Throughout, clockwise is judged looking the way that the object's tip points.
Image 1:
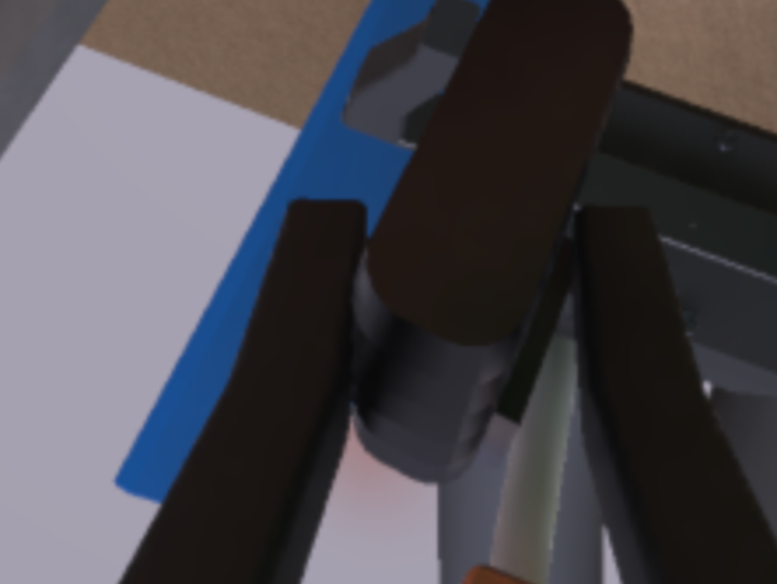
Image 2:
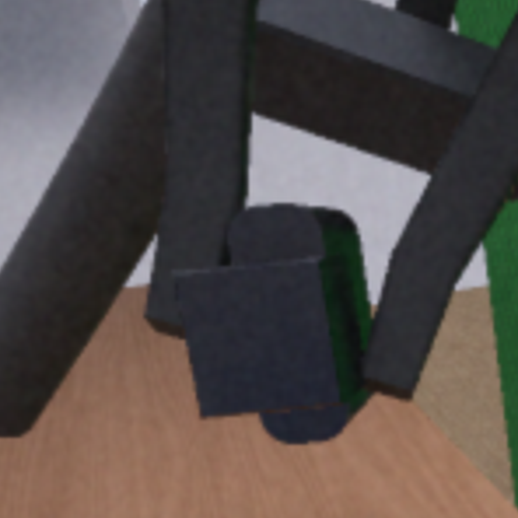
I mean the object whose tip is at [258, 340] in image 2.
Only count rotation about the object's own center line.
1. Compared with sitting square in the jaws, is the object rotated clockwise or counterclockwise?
Clockwise

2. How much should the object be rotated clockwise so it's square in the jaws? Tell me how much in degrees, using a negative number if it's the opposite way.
-23

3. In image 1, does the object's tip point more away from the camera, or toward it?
Away
